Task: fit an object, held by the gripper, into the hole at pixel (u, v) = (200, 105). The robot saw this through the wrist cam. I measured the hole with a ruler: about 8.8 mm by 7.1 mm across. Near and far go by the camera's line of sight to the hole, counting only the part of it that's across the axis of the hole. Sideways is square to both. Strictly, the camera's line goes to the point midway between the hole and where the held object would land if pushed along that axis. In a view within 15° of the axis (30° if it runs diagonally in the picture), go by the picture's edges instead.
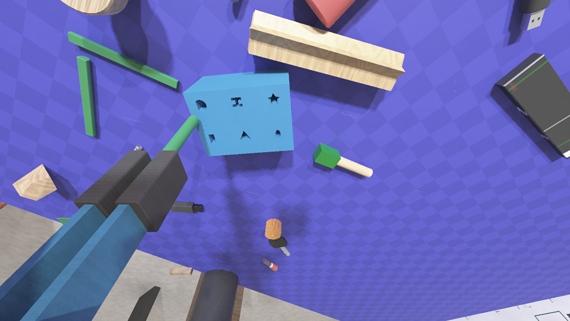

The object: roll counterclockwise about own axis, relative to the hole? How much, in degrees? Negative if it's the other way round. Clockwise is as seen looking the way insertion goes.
-5
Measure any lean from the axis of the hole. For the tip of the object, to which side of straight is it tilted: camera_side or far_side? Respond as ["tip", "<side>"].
["tip", "camera_side"]
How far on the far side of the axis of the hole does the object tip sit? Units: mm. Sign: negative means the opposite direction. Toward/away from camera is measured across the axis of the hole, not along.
11.6
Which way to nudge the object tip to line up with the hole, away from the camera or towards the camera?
towards
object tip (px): (194, 119)
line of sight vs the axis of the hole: 31 degrees
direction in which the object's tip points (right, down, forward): [0.01, -0.64, 0.77]
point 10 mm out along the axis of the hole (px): (195, 111)
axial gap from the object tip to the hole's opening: 2.8 mm
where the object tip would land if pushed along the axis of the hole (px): (195, 118)
